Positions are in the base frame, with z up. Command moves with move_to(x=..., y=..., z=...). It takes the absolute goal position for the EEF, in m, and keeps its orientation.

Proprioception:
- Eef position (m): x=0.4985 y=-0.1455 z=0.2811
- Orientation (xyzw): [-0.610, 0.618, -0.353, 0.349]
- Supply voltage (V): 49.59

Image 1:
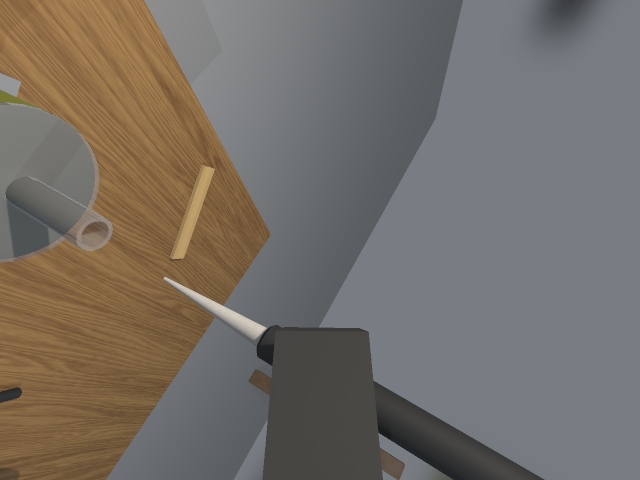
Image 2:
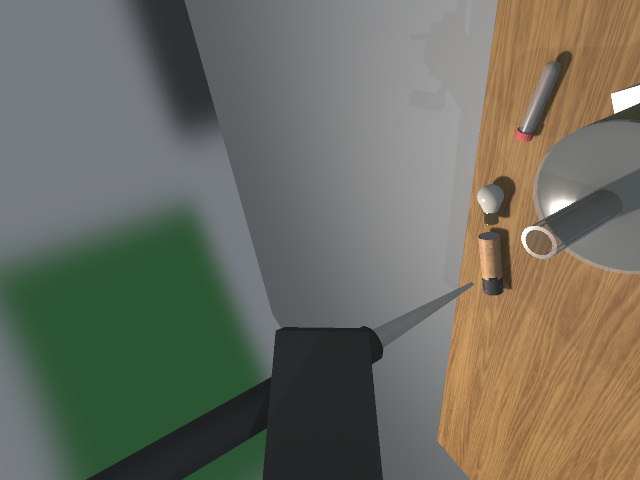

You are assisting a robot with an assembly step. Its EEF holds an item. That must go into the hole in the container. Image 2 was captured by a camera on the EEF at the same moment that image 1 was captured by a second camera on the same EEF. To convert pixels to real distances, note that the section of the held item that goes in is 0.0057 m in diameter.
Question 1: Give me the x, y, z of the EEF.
x=0.4985 y=-0.1455 z=0.2811
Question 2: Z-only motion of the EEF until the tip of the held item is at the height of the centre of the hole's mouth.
move_to(x=0.4985, y=-0.1455, z=0.2485)
